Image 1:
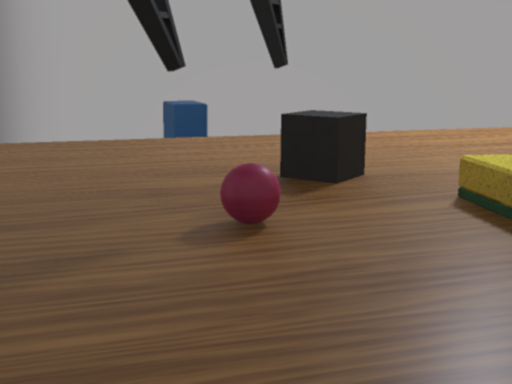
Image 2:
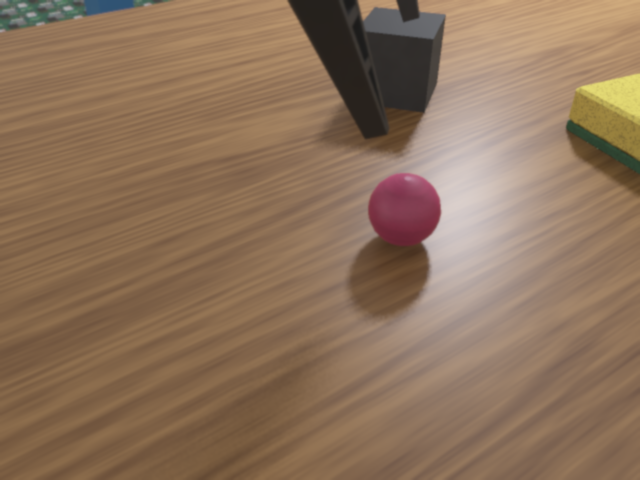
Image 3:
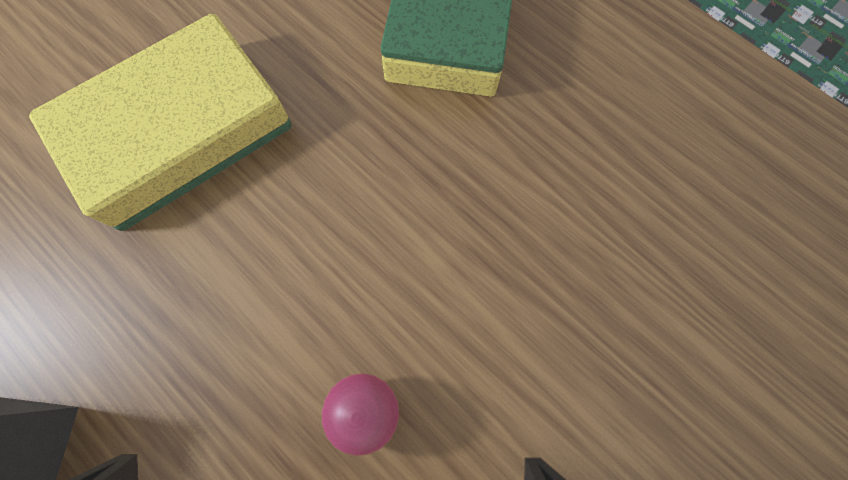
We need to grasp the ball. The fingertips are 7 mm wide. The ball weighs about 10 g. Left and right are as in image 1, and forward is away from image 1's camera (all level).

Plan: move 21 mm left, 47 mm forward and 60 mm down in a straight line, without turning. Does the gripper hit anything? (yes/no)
no
